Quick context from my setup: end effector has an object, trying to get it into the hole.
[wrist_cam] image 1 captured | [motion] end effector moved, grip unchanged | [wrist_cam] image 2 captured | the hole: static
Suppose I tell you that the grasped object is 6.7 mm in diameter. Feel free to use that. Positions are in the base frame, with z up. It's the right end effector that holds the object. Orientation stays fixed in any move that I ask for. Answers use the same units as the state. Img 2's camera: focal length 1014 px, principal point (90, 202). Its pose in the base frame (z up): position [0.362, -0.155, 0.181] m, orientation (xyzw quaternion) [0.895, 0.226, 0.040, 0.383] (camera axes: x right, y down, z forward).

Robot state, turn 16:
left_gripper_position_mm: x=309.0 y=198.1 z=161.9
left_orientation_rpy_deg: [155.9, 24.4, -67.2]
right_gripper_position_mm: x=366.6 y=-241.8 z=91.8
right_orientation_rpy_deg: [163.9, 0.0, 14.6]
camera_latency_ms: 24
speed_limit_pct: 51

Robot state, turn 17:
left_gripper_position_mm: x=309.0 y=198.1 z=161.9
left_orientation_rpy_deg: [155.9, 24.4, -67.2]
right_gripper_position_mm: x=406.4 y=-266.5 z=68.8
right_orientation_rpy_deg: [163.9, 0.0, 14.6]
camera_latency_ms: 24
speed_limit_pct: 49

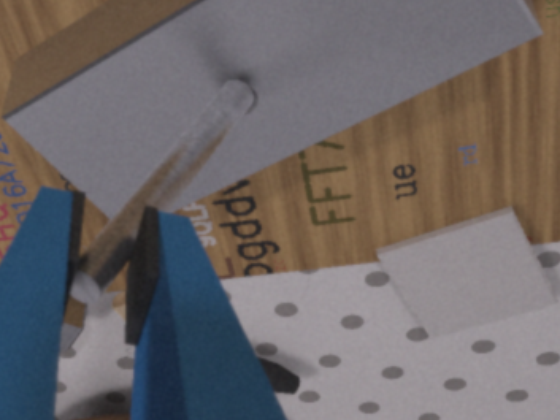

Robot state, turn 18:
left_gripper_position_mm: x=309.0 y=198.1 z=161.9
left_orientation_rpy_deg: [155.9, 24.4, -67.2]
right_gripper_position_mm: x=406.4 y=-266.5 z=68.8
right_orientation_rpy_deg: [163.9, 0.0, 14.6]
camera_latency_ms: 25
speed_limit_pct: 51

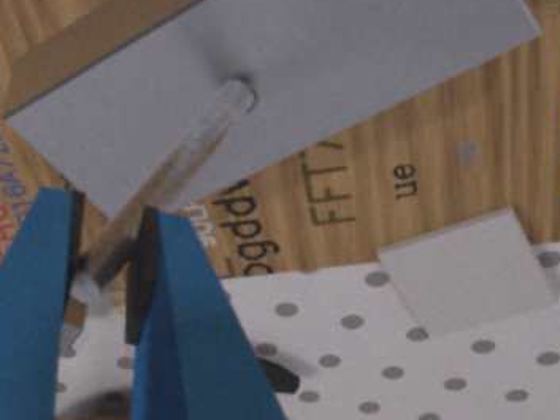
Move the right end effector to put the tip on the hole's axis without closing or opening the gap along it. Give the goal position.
x=407.8 y=-268.7 z=68.8
